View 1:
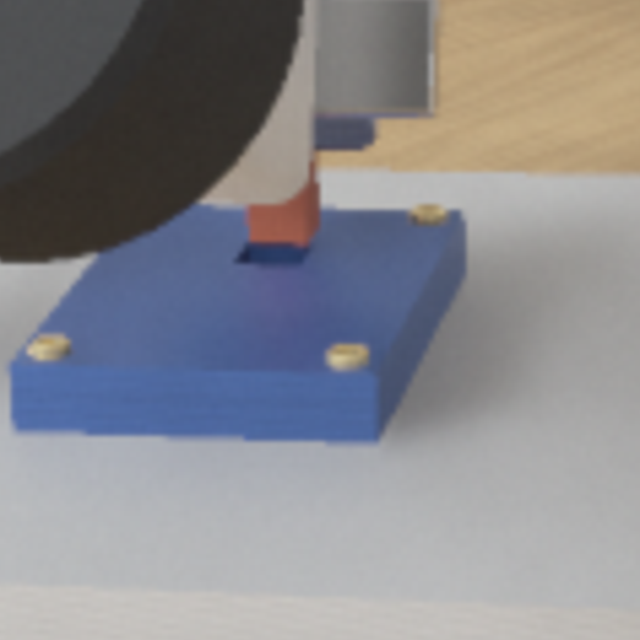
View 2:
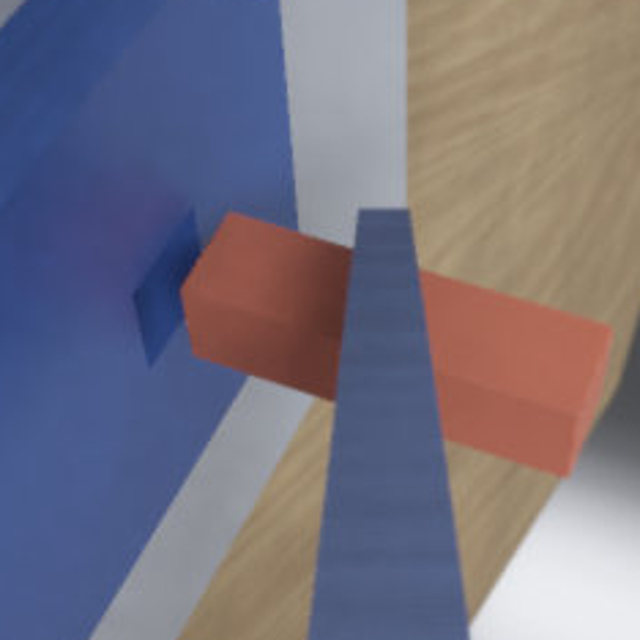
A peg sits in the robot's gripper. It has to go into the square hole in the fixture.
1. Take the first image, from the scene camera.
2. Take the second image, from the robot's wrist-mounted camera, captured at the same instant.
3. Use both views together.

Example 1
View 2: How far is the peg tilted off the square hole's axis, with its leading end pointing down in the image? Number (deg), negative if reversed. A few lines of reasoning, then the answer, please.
Leading end at (209, 283)
30 mm back along its center line: (502, 376)
If it were straight, that would be at (499, 383)
The difference has a component of 7.5 px up in the image
At about 10.9 px/mm, that's 7.5 / 10.9 = 0.7 mm
Its back end leans asin(0.7 / 30) = 1° that way, so its leading end points down in the image
=> 1
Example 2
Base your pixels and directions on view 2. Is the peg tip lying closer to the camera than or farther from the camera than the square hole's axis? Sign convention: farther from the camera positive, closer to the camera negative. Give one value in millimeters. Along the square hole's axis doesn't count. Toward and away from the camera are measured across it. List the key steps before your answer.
View 2: leading end at (209, 283), square hole at (171, 289)
View 1: leading end at (284, 235), square hole at (273, 254)
Let g be the gap along the axis, d the offset away from view 2's camera, and s the offset downward in view 2
s ≈ -1.7 mm
In view 2 it looks 3.3 mm out along the axis: 0.92 g + 0.39 d = 3.3
In view 1 it looks 2.1 mm across the axis (right is positive): 0.94 d + 0.35 s = 2.1
Solving: g = 2.4 mm, d = 2.9 mm
=> 2.9
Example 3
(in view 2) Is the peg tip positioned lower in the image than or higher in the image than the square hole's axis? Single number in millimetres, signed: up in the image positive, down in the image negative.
1.7
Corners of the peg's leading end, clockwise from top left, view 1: (262, 226), (320, 227), (307, 244), (248, 243)
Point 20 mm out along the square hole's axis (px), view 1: (268, 143)
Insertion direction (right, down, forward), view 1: [0.04, 0.99, 0.15]
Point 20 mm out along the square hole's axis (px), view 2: (361, 356)
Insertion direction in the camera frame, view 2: [-0.91, -0.29, 0.31]
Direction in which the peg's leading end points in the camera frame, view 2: [-0.92, -0.27, 0.30]
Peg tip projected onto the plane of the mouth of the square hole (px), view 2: (187, 276)
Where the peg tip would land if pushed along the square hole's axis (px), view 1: (285, 248)
